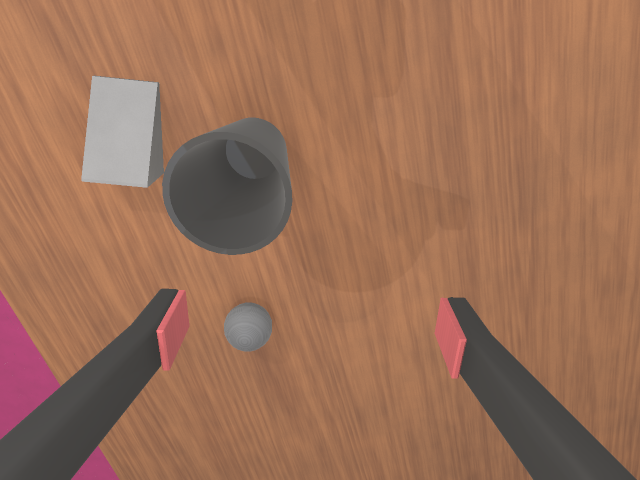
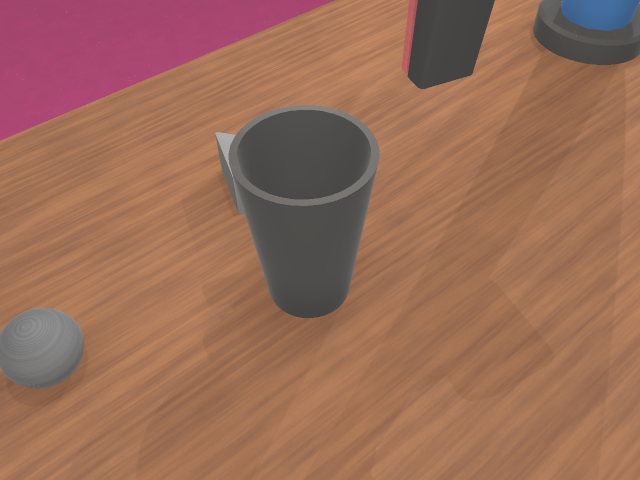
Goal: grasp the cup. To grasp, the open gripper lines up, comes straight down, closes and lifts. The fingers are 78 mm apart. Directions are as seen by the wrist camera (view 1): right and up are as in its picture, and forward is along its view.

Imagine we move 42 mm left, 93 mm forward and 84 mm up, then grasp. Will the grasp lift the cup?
No

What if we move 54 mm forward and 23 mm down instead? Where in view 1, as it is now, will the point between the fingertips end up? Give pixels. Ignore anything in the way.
[314, 343]

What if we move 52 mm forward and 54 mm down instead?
[314, 417]
